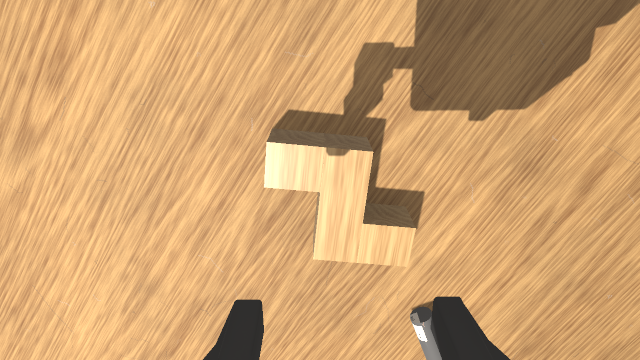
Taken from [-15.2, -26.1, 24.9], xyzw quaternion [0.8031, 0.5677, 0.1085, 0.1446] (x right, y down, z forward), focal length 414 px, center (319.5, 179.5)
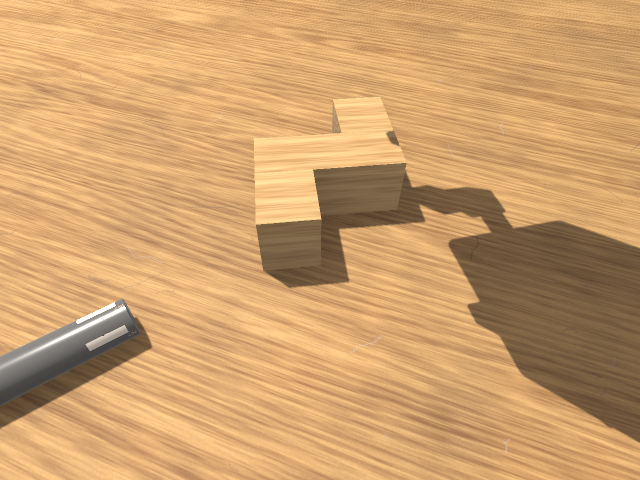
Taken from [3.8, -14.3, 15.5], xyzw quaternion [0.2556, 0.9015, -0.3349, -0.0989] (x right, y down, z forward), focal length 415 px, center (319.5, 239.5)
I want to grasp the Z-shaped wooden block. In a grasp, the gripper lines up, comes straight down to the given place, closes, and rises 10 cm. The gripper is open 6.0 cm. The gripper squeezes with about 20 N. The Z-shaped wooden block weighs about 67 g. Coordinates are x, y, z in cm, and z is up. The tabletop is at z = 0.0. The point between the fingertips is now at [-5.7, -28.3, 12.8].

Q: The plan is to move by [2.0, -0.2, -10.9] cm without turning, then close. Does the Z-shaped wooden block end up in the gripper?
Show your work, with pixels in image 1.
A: Open fingertips: [292, 225] and [389, 224]
Their height above the table: 2.0 cm
Way in: a finger hits the Z-shaped wooden block at [394, 242].
Answer: No
